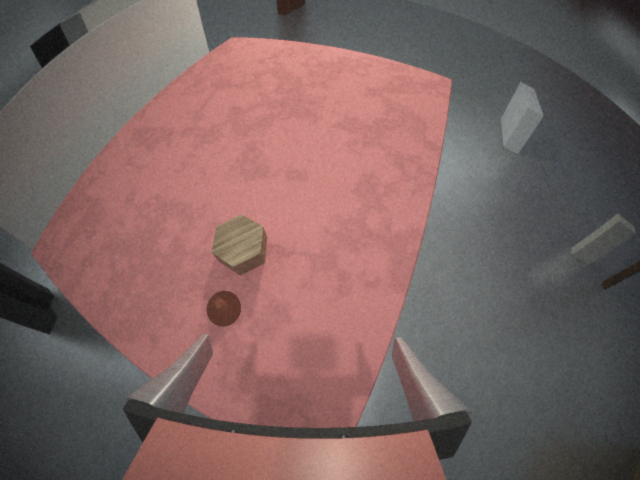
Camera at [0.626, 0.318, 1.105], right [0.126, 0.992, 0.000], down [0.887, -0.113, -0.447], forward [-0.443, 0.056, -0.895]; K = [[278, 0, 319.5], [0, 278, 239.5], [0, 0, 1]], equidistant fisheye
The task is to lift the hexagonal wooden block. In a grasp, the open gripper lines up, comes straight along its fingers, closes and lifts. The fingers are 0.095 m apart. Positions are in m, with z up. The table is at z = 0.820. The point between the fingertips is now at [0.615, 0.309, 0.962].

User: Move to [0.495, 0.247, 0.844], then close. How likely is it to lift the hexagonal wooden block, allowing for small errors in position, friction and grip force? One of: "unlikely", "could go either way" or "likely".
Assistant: likely
